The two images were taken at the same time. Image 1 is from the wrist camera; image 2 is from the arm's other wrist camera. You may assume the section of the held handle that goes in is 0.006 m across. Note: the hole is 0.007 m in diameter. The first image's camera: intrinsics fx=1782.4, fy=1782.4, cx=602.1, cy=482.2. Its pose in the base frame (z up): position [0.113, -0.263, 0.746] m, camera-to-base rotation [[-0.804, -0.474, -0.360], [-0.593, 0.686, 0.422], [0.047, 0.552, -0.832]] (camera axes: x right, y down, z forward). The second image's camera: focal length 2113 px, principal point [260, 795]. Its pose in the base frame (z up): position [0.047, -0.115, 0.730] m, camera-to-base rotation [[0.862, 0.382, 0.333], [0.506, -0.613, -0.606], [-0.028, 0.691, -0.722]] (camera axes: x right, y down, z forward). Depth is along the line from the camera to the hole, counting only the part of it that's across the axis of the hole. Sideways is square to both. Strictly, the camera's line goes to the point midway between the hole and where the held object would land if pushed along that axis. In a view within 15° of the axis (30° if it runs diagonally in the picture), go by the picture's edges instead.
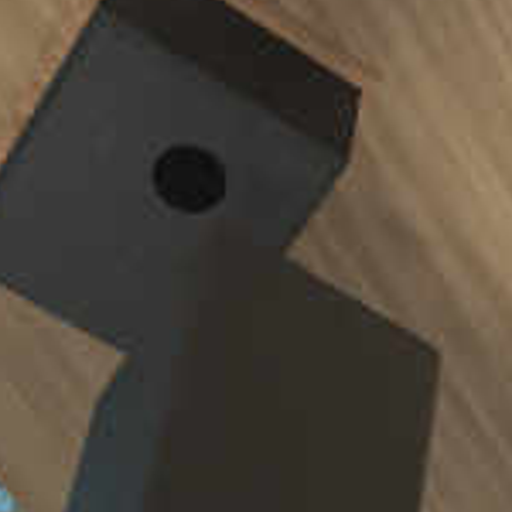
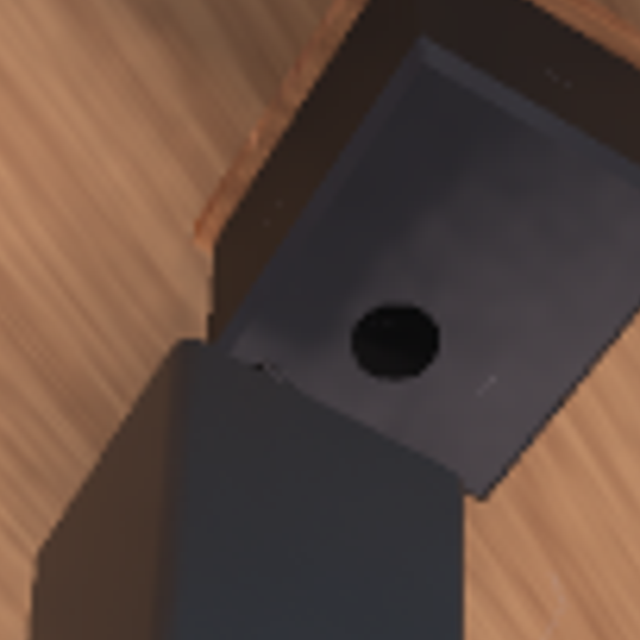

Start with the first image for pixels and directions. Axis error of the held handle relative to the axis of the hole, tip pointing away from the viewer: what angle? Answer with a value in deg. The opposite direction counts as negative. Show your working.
If it were straight, the held handle would be seen about 28° from end-on
It's seen about 28° from end-on
Its tail end leans 28 - 28 = 0°
=> 0

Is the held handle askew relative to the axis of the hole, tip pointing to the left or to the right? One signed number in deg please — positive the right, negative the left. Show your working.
Tip at [287, 294]
30 mm back along its center line: [248, 476]
If it were straight, that would be at [248, 476]
The difference has a component of 0.0 px to the right
At about 13.25 px/mm, that's 0.0 / 13.25 = 0.0 mm
Its tail end leans asin(0.0 / 30) = 0° that way
=> 0

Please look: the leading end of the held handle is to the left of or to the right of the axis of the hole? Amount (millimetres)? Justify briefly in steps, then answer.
Tip at [287, 294], hole at [189, 179]
Gap along the axis ≈ 14.0 mm
Pushed straight in, it lands at [302, 228]
Its miss has a component of 121.3 px to the right
Scale that way ≈ 10.66 px/mm
Offset = 121.3 / 10.66 = 11.4 mm
=> 11.4 mm right

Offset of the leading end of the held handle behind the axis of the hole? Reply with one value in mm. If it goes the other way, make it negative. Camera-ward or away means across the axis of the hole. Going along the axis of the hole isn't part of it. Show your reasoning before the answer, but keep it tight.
The first image: tip at [287, 294], hole at [189, 179]
The second image: tip at [253, 393], hole at [395, 342]
Let g be the gap along the axis, d the offset away from the first image's camera, and s the offset to the right in the first image
s ≈ 11.4 mm
In the first image it looks 6.6 mm out along the axis: 0.43 g + 0.9 d - 0.07 s = 6.6
In the second image it looks 3.1 mm out along the axis: 0.52 g - 0.81 d - 0.27 s = 3.1
Solving: g = 14.2 mm, d = 1.5 mm
=> 1.5
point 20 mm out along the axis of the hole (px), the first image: [155, 274]
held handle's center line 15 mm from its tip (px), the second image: [246, 518]
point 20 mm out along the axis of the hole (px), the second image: [400, 493]
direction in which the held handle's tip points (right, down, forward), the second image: [0.03, -0.69, 0.72]
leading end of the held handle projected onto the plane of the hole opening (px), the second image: [258, 292]

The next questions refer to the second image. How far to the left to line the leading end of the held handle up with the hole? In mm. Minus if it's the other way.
-10.6
